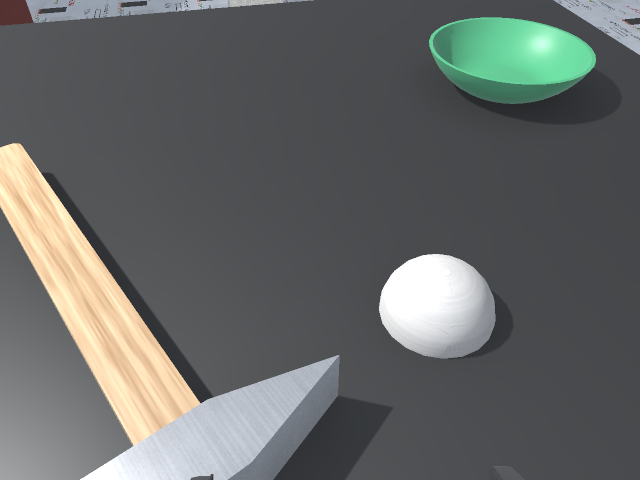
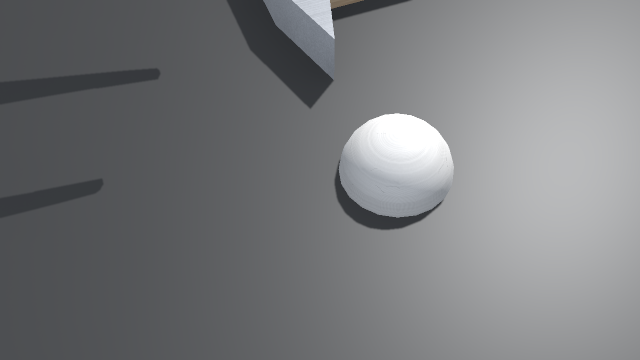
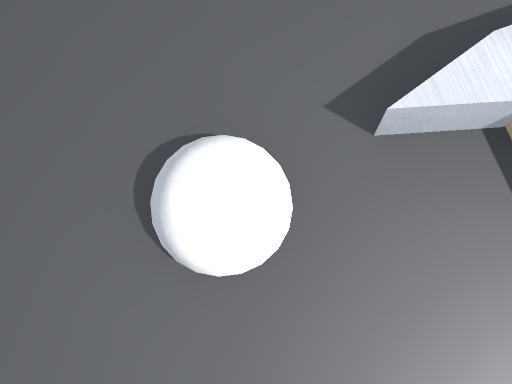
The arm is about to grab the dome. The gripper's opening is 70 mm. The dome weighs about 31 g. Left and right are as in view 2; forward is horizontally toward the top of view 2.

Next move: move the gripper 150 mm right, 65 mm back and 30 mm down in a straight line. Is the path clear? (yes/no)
yes
